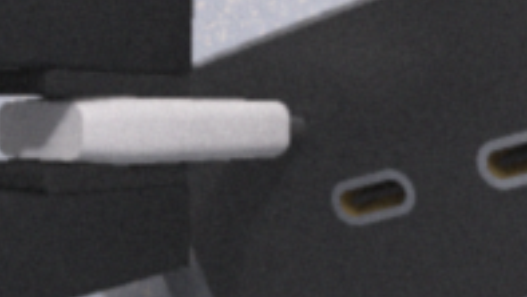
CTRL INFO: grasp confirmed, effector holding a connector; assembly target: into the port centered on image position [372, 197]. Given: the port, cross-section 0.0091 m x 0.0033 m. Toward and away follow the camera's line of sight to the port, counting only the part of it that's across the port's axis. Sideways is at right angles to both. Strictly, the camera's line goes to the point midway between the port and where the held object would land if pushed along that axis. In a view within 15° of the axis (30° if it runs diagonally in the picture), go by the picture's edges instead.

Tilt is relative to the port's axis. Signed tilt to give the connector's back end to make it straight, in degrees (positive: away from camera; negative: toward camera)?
+12°
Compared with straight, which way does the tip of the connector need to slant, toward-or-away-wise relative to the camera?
Toward the camera
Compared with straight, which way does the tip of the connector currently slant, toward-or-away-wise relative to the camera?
Away from the camera
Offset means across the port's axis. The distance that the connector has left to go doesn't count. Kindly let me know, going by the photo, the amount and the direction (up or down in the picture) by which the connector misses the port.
Up, 12.5 mm
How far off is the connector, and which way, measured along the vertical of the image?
12.5 mm toward the top
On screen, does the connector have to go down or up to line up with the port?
Down
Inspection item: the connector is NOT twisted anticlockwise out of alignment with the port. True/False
True
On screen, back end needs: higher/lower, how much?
Lower, 13°
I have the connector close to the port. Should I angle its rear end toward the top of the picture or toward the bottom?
Bottom
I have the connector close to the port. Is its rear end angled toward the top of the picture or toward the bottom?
Top
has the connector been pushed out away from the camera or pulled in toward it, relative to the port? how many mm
pushed out away from the camera, 6.0 mm
